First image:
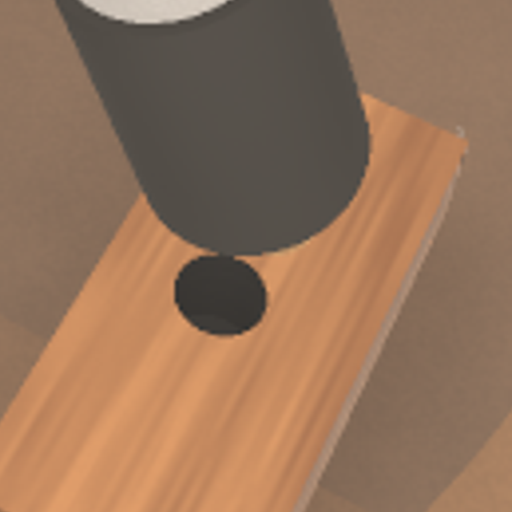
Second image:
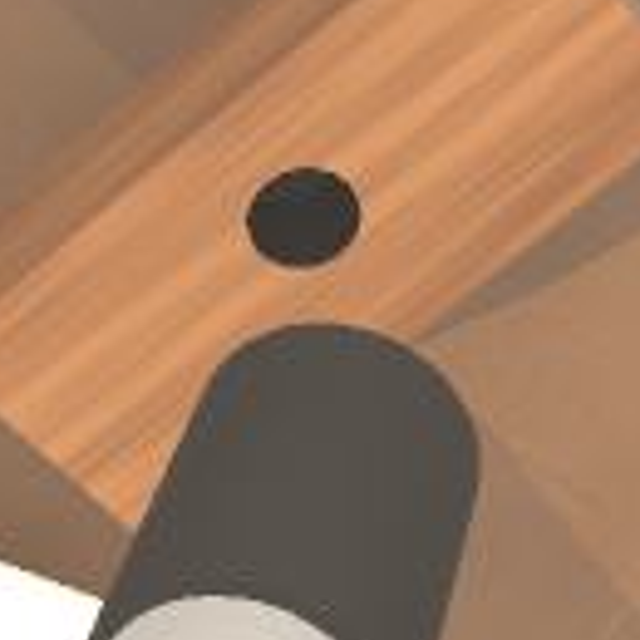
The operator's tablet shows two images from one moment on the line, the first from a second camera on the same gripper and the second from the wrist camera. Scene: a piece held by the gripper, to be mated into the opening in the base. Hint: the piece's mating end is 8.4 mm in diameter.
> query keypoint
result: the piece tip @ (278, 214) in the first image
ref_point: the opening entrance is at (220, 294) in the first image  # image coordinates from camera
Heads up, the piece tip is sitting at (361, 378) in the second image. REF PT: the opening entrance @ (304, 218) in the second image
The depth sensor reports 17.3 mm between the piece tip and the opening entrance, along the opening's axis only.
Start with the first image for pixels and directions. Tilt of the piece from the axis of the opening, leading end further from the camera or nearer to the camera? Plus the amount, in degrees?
further, 9°

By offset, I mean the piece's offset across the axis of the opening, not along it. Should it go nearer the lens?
No

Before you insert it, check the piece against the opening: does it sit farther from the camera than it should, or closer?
Closer

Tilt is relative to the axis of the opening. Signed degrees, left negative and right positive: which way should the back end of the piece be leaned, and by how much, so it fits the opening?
+18°

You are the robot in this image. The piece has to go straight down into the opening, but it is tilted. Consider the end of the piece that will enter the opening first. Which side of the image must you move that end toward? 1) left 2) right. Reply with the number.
1

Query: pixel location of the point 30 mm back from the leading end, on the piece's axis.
(203, 19)

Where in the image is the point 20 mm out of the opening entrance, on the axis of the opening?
(249, 169)

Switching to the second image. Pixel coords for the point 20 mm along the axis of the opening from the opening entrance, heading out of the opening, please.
(347, 357)

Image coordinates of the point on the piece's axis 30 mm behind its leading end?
(279, 609)

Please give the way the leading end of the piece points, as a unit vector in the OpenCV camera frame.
[0.26, -0.36, 0.90]

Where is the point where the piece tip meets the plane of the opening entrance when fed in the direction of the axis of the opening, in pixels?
(323, 257)

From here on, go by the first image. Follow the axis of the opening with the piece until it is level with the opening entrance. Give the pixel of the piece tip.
(251, 321)

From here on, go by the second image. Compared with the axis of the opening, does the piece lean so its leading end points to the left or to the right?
right

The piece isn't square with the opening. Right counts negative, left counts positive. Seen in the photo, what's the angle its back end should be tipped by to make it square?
-18°
